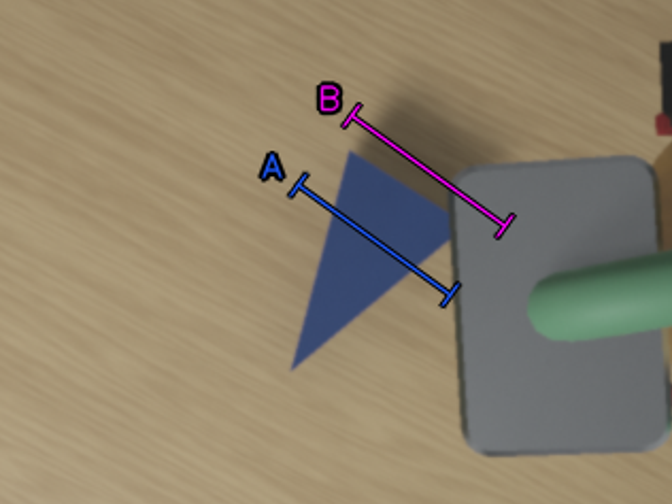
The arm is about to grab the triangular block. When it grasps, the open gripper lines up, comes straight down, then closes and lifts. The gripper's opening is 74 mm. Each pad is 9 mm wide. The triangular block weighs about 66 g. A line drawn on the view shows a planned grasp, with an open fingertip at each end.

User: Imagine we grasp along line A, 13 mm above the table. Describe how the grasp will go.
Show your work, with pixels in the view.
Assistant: Open fingertips: (298, 185) and (450, 294)
Way in: clear.
The fingers overlap it by 20 mm from their tips.
Width at the pads: 42 mm
Once gripped, the pads press on it about 20° from head-on.
Weight: about 66 g
Center of mass: (367, 250), 5 mm horizontally from the middle of where it's gripped
The pads can hold that.
Answer: It's held firmly, and lifts cleanly.
